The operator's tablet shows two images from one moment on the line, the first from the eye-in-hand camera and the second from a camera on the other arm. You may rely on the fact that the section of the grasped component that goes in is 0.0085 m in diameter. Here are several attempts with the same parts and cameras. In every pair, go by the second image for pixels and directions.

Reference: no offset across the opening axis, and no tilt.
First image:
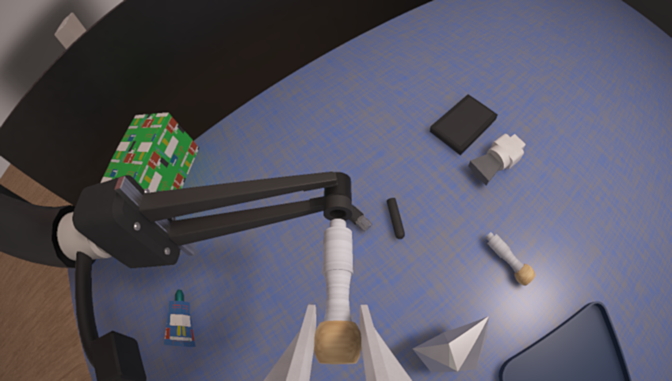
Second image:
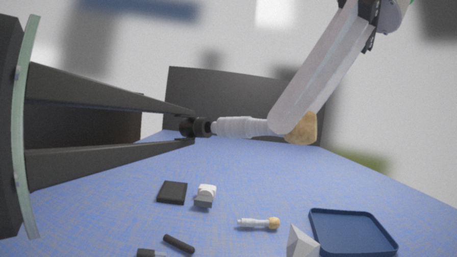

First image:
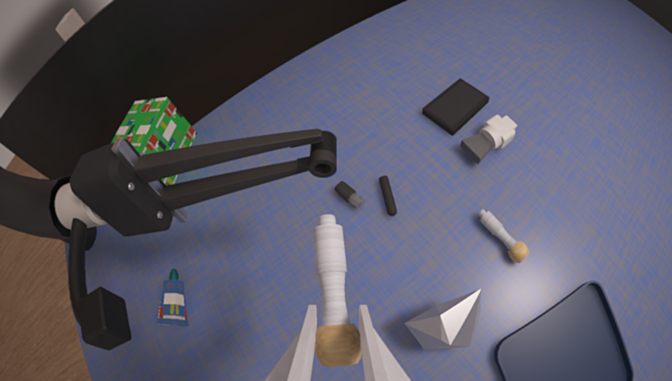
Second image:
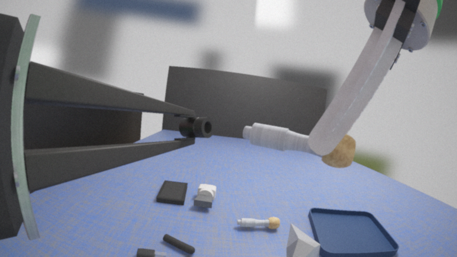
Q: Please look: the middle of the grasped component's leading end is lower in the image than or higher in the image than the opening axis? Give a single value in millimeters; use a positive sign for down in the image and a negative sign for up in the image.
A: 3
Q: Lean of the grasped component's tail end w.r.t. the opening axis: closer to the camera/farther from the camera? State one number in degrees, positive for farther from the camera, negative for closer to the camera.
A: 4
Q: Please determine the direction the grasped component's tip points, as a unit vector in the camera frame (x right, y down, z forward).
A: [-0.88, -0.17, 0.44]
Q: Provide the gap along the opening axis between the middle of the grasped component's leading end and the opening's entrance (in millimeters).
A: 29 mm

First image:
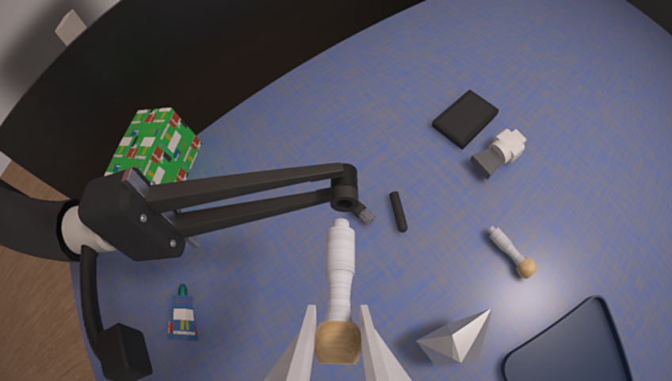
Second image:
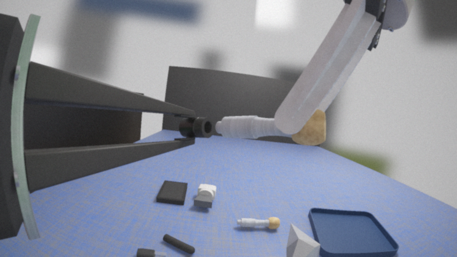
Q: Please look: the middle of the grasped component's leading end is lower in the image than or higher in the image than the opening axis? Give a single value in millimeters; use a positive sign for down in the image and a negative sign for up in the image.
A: 0
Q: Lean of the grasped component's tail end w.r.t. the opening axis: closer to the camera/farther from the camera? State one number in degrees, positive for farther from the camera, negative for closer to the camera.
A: -1
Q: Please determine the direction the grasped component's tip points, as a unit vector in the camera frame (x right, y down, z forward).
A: [-0.85, 0.00, 0.53]
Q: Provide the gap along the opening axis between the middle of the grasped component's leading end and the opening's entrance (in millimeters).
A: 11 mm
